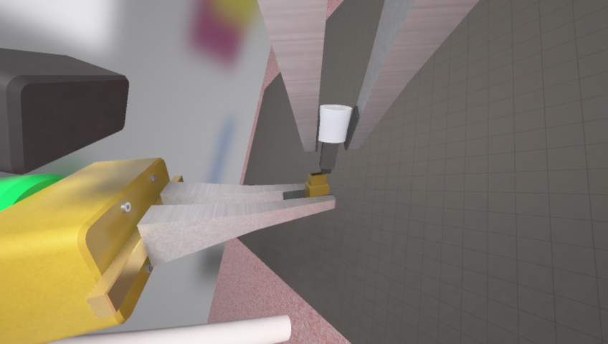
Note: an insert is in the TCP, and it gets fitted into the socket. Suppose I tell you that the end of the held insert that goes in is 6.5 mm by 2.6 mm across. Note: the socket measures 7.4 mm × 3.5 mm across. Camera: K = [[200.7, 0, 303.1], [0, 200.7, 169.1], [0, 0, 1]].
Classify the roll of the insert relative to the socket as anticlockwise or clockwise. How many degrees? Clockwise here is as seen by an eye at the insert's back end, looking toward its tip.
Can't tell exactly from this view: somewhere between 30° clockwise and 17° anticlockwise. A closer look or another angle would help.

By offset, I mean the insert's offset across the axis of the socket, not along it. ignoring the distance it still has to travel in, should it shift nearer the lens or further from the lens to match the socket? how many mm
further from the lens, 2.8 mm

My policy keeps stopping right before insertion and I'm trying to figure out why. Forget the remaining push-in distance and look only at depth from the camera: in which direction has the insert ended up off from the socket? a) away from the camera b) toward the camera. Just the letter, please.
b

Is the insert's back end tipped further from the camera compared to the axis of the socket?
No

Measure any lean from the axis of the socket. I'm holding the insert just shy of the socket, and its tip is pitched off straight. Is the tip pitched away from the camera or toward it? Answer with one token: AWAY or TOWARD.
AWAY

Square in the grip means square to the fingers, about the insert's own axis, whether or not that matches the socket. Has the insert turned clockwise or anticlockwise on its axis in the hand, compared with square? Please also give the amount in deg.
Hard to tell from this view: probably between 33° clockwise and 15° anticlockwise. A closer look or another angle would help.

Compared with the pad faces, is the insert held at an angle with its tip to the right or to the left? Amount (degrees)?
6° left

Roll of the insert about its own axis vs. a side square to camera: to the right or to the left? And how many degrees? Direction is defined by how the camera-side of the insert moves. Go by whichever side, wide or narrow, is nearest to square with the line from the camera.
Can't tell exactly from this view: probably between 27° left and 21° right. A closer look or another angle would help.

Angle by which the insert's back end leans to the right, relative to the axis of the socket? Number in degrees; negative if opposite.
6

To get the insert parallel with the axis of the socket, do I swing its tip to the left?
No
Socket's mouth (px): (316, 173)
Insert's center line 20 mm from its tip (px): (329, 146)
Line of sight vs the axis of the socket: 66°
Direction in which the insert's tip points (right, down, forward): [-0.06, 0.80, 0.60]
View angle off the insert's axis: 53°
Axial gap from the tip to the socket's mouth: 2.1 mm
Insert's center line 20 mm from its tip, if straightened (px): (326, 143)
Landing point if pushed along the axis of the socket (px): (325, 175)
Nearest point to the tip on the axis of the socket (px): (316, 171)
